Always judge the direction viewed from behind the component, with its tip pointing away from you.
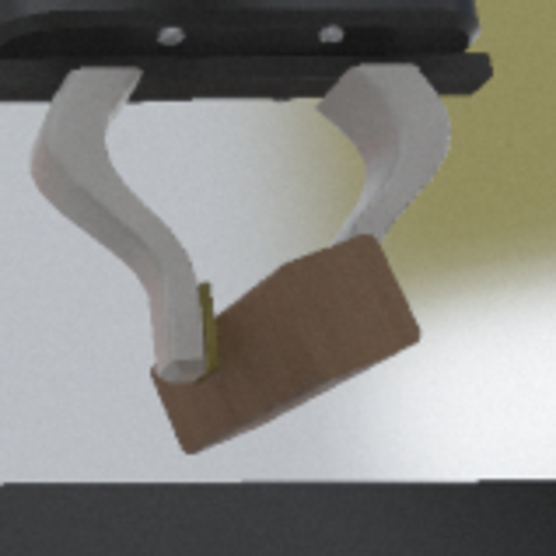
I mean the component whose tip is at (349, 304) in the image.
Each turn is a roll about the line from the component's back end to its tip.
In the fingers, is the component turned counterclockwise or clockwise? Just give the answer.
clockwise
